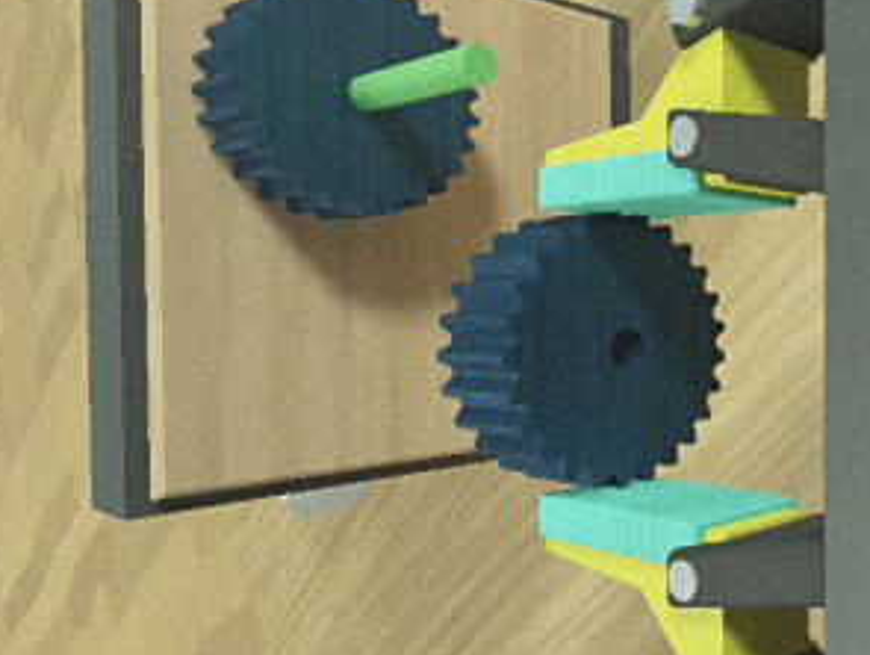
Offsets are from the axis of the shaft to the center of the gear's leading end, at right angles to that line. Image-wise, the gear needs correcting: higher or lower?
Higher

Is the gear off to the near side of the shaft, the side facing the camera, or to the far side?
far
